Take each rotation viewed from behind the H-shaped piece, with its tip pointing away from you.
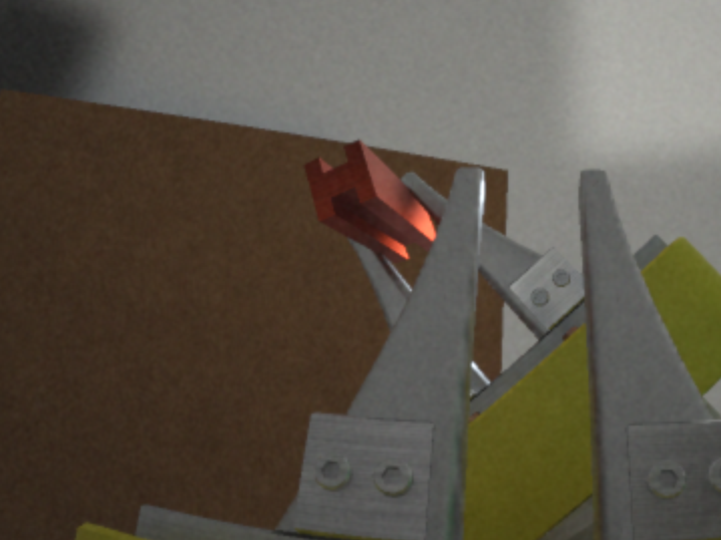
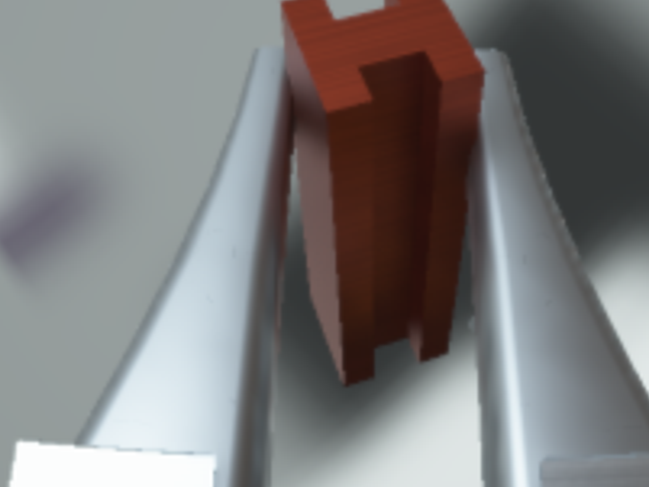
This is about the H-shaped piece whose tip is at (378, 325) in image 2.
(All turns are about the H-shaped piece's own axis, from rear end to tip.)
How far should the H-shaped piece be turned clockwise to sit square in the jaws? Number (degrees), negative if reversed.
20
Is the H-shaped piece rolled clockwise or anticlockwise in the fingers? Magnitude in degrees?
anticlockwise, 20°
